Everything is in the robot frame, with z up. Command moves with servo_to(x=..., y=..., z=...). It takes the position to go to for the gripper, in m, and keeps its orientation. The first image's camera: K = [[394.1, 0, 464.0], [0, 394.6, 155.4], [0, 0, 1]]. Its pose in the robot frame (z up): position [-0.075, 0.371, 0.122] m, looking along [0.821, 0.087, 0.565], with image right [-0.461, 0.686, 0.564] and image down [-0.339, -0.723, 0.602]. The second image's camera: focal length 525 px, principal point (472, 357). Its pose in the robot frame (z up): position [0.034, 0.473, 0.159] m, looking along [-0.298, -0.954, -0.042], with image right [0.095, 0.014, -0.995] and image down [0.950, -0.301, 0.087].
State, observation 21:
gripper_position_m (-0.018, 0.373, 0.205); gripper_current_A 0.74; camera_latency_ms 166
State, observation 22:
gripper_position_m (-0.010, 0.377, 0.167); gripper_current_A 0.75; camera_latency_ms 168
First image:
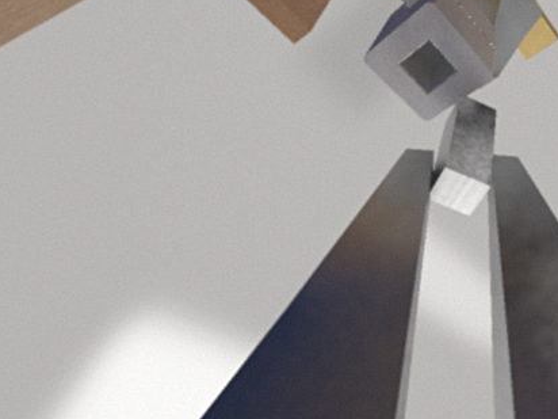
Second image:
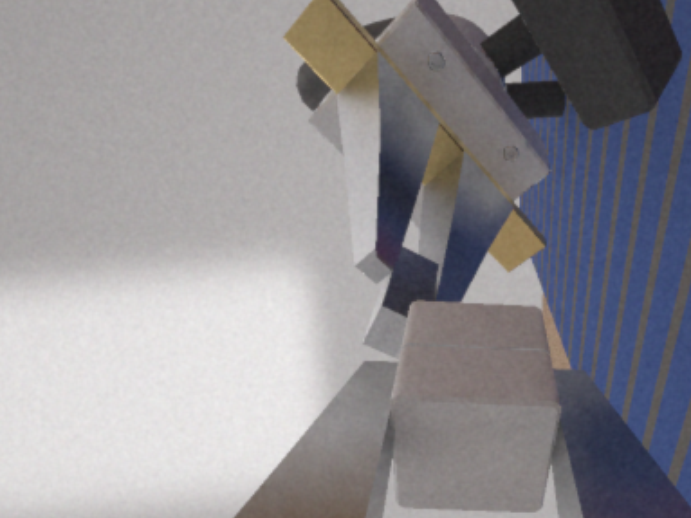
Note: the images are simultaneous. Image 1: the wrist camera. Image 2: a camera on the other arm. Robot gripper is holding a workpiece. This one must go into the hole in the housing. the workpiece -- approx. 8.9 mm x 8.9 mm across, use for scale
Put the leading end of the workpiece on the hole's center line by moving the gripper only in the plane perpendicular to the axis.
servo_to(x=-0.007, y=0.376, z=0.153)

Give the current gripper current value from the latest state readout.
0.75 A

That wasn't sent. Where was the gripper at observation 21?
(-0.018, 0.373, 0.205)
